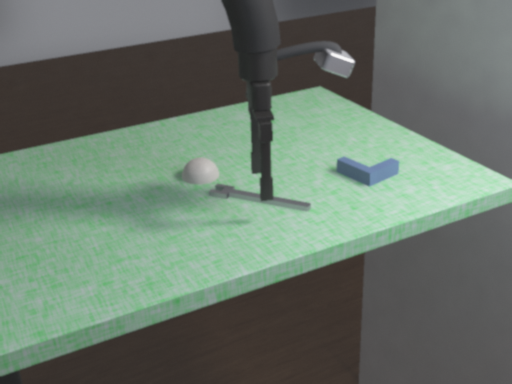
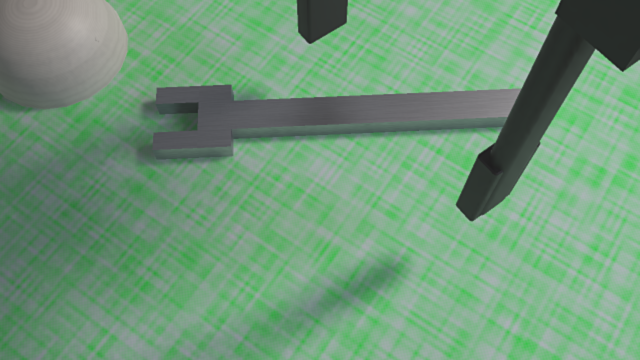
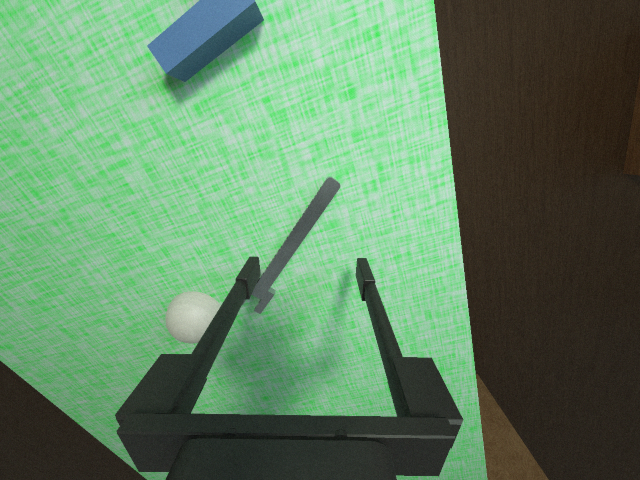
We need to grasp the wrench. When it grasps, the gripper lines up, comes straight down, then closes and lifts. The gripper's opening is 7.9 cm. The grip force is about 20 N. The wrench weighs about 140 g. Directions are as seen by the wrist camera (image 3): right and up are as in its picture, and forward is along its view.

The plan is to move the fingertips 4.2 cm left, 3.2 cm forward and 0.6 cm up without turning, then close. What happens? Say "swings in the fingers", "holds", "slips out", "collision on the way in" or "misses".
holds

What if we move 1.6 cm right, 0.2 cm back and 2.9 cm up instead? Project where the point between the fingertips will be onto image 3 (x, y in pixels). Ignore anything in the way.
(327, 230)

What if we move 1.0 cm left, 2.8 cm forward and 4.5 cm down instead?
(299, 311)

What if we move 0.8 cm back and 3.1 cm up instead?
(307, 227)

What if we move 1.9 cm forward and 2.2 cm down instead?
(309, 288)

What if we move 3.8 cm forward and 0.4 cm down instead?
(310, 265)

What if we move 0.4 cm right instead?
(312, 266)
